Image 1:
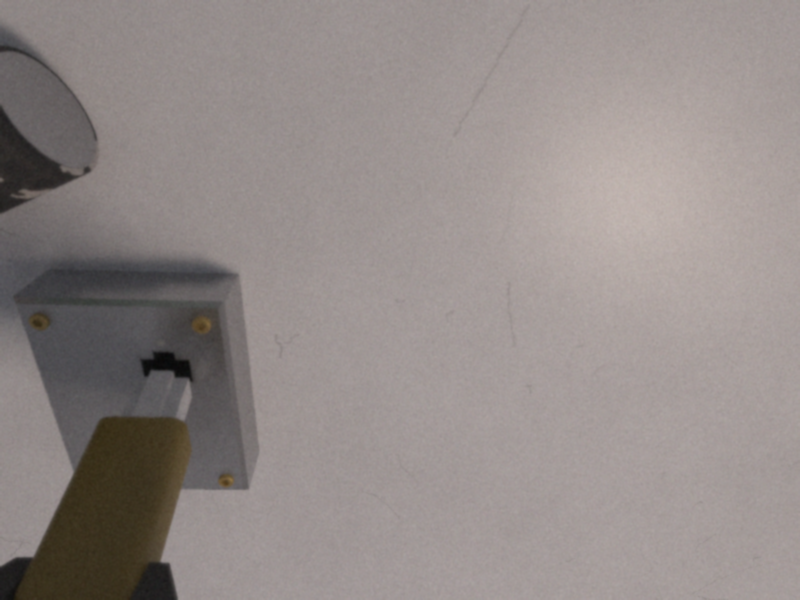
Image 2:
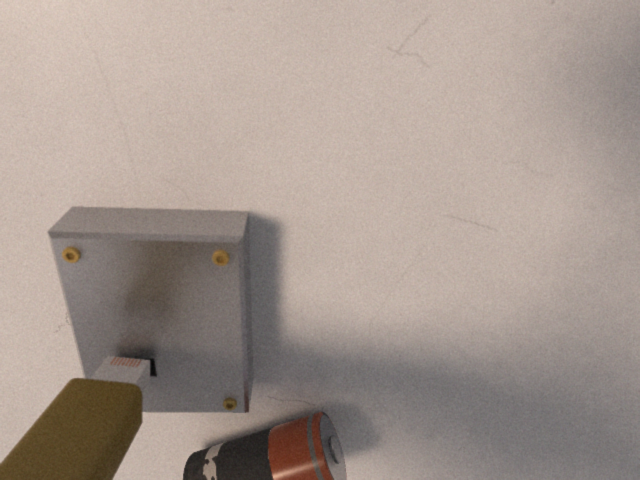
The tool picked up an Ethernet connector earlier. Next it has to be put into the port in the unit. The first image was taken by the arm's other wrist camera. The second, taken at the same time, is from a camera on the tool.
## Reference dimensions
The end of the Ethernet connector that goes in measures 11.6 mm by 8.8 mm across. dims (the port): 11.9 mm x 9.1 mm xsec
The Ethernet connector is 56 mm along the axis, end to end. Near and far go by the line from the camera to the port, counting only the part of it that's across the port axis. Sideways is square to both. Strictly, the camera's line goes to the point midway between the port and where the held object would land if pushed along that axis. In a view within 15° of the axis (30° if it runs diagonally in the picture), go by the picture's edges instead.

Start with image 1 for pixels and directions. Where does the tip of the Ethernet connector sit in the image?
(165,386)
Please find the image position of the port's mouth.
(167,370)
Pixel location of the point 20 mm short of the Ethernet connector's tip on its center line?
(140,454)
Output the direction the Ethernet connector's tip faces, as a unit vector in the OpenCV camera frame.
[-0.08, -0.60, 0.79]
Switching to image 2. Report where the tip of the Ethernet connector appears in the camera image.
(129,367)
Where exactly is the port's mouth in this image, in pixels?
(134,367)
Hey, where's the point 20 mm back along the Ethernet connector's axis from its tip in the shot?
(97,415)
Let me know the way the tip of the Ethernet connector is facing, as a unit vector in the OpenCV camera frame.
[0.01, -0.33, 0.94]
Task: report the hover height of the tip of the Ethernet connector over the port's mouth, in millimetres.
2.9
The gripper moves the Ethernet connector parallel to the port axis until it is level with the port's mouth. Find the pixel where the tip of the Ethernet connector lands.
(132,360)
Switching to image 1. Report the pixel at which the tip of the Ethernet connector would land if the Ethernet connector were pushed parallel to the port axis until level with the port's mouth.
(170,379)
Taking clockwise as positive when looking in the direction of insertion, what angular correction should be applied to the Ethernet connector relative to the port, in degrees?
-4°
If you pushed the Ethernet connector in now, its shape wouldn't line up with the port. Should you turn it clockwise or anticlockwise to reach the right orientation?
Turn it anticlockwise.
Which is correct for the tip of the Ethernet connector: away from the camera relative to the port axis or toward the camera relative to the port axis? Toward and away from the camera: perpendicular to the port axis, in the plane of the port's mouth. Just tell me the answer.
away
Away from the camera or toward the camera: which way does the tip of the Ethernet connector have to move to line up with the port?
toward
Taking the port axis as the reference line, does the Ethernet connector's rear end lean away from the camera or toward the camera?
away
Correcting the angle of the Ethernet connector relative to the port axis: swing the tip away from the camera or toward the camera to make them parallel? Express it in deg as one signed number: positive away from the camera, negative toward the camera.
6
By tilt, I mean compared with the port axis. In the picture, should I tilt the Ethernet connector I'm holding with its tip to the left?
No
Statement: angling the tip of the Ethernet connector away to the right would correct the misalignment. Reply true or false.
true
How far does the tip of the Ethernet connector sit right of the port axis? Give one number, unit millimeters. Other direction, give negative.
1.6
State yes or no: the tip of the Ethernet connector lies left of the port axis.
no
